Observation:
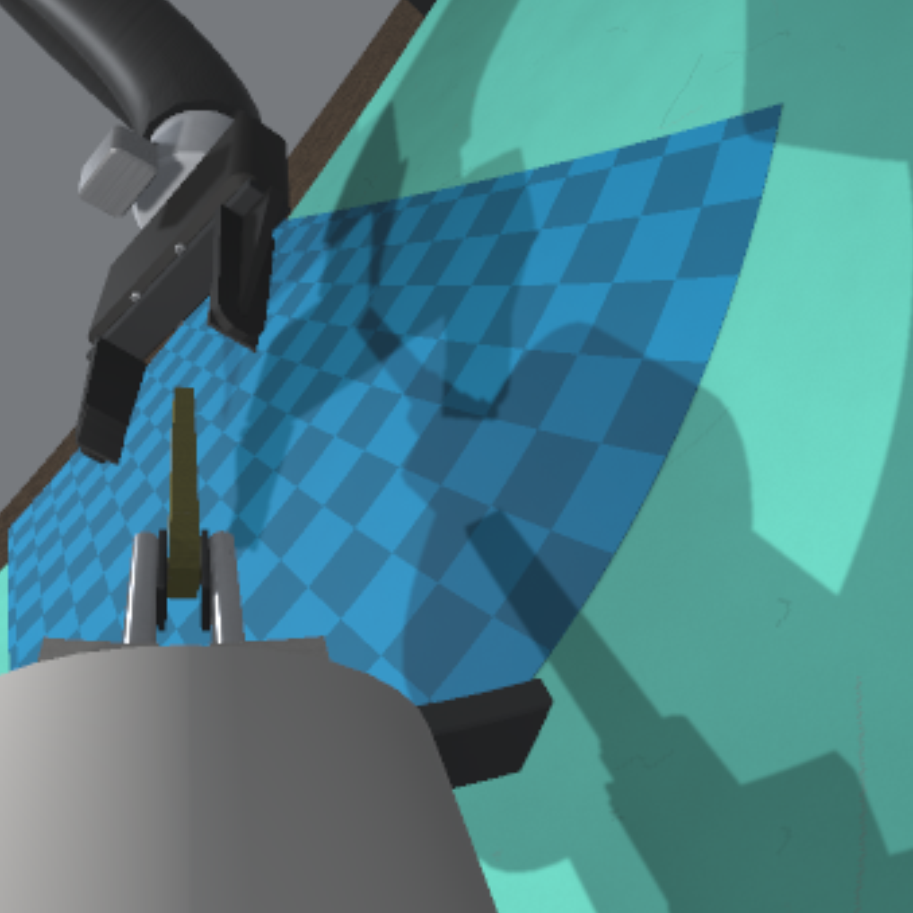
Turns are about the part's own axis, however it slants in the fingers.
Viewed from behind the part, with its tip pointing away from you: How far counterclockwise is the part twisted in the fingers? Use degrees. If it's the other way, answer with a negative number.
-4
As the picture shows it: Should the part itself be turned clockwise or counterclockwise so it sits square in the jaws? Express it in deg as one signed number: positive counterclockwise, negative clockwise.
4
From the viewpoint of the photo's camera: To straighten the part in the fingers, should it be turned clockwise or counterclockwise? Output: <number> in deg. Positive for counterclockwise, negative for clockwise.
4
